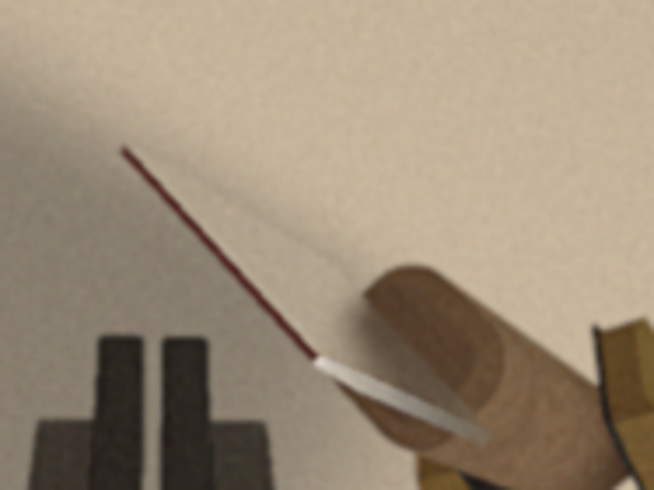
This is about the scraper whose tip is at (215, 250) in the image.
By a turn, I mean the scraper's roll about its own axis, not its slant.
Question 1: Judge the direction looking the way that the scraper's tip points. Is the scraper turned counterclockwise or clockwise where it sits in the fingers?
Clockwise

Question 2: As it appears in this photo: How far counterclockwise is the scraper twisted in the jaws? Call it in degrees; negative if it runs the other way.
29

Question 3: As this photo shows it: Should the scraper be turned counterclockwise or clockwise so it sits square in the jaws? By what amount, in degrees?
29° clockwise
